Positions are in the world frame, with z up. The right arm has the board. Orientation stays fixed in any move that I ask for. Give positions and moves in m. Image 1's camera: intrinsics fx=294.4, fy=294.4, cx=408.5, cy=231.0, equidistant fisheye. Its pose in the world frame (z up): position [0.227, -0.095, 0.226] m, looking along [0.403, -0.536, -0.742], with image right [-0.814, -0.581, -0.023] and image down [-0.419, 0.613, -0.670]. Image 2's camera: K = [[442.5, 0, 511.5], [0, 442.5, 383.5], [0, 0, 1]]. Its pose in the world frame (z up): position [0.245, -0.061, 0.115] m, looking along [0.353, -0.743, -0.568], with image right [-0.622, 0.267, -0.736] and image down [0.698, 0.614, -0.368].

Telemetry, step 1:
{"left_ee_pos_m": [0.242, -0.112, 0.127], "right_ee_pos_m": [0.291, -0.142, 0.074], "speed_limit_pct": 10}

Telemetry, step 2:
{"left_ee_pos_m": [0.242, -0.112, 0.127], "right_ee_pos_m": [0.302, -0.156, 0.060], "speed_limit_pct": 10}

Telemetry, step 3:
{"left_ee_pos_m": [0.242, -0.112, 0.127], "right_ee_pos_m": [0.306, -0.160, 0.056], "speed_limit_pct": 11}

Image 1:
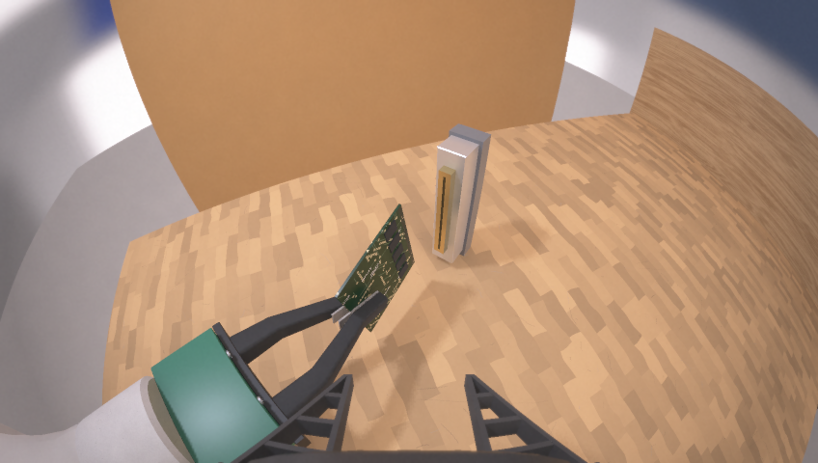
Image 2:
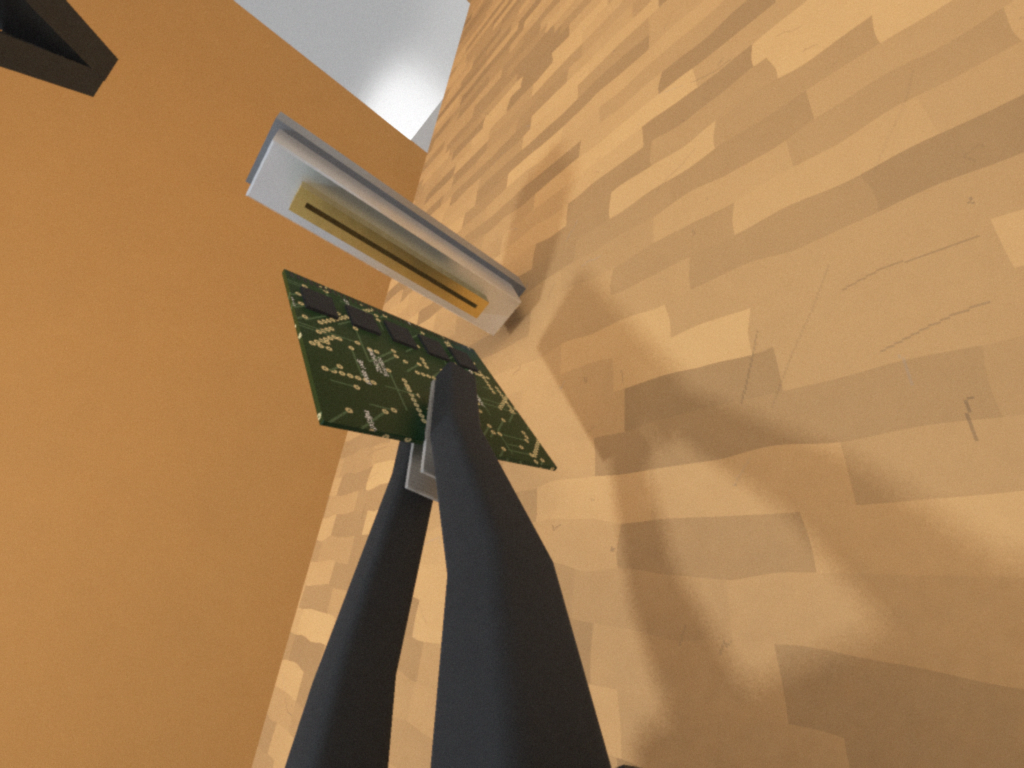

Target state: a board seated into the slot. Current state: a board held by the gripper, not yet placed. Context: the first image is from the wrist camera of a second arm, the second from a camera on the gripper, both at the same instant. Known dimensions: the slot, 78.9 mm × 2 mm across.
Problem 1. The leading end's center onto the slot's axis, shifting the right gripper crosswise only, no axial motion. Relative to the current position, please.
[-0.009, 0.000, -0.001]
